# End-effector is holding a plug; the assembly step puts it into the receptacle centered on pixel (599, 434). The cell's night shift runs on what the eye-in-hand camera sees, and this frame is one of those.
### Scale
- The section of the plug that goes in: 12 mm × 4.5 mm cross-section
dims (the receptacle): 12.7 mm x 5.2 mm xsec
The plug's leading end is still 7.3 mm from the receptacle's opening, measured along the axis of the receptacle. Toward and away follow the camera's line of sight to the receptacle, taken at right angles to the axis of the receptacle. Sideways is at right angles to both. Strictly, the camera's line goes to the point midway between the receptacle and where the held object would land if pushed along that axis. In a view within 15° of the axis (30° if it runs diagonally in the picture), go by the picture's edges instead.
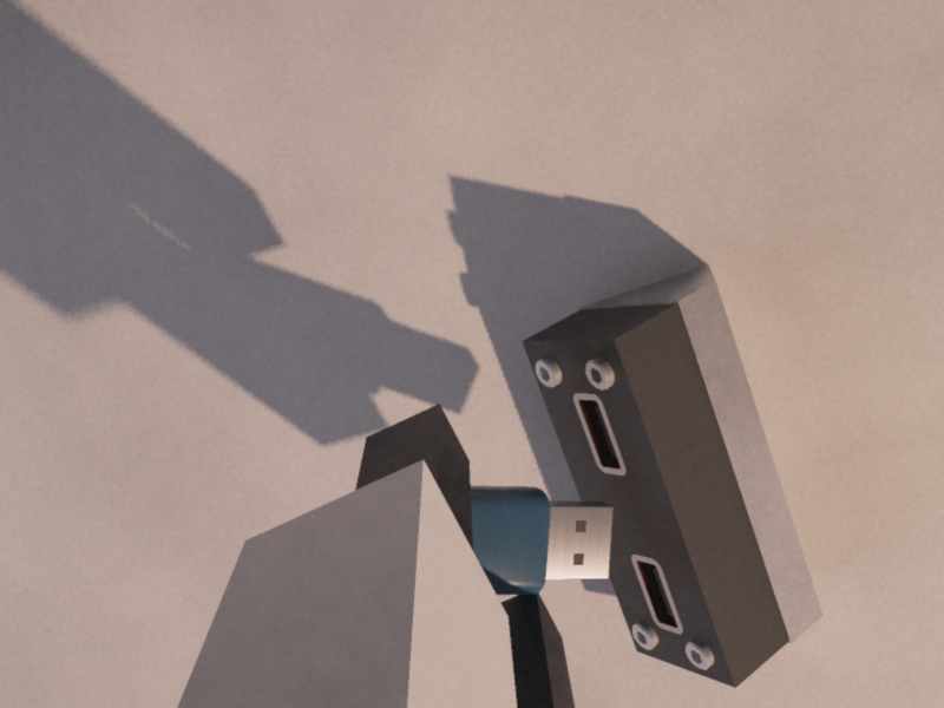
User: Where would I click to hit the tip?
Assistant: (605, 539)
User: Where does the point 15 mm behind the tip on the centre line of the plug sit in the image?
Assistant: (520, 539)
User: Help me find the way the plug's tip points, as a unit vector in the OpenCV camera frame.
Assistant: [0.95, 0.06, 0.32]
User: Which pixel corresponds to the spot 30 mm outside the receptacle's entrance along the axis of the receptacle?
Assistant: (459, 522)
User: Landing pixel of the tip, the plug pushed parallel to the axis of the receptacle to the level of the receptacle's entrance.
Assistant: (636, 518)
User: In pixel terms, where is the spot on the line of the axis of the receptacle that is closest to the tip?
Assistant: (567, 454)
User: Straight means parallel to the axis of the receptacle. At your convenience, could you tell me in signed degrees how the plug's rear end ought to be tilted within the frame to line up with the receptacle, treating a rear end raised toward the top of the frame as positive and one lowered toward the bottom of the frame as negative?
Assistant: -30°
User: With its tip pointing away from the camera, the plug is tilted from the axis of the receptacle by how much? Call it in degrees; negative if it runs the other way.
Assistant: -1
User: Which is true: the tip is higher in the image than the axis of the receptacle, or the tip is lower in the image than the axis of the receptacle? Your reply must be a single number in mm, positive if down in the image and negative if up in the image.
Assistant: +14.9
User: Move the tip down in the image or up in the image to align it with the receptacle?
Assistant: Up
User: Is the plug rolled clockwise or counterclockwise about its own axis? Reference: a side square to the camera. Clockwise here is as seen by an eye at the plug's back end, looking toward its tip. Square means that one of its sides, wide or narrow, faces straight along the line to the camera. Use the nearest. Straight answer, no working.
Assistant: Clockwise
